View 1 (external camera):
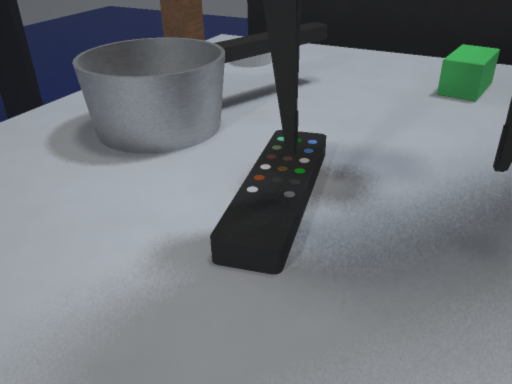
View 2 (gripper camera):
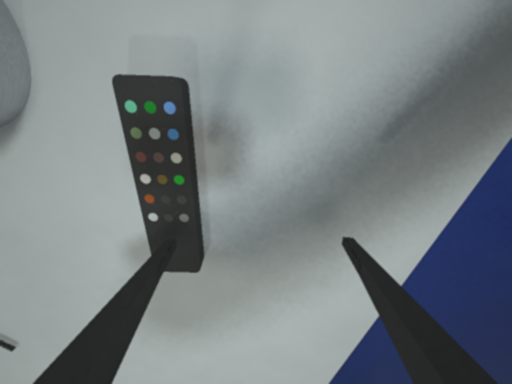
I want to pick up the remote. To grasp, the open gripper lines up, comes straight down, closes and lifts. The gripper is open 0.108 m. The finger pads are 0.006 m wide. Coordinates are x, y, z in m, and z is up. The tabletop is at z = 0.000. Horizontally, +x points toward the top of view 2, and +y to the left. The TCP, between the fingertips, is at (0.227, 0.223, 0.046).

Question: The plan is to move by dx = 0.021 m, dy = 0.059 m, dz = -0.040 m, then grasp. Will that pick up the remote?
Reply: Yes.

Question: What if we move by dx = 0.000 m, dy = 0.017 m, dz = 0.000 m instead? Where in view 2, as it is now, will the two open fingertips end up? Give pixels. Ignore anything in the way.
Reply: (151, 242) and (316, 240)

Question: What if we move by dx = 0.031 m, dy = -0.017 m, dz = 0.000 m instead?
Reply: (197, 201) and (380, 198)

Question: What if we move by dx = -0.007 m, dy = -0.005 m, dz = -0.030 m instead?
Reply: (196, 225) and (332, 223)

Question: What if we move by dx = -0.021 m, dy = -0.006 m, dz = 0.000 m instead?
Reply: (189, 266) and (345, 264)
